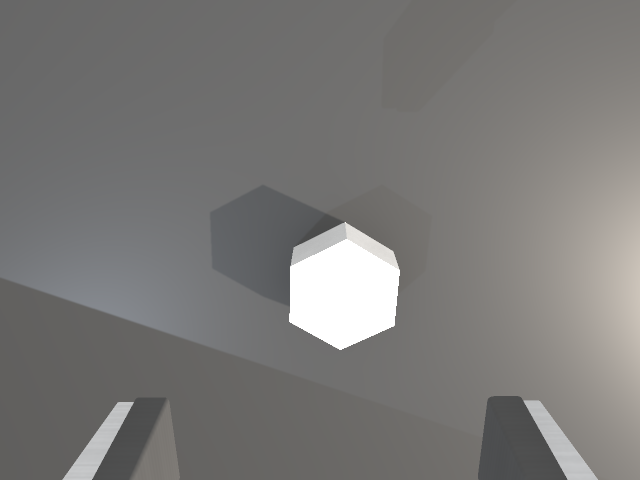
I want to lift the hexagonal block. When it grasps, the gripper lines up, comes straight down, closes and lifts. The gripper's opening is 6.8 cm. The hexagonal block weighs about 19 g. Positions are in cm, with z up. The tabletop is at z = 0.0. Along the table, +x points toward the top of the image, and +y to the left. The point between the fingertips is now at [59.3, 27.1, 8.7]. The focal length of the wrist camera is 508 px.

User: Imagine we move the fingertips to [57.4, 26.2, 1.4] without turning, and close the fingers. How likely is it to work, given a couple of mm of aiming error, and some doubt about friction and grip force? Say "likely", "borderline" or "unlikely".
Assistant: borderline
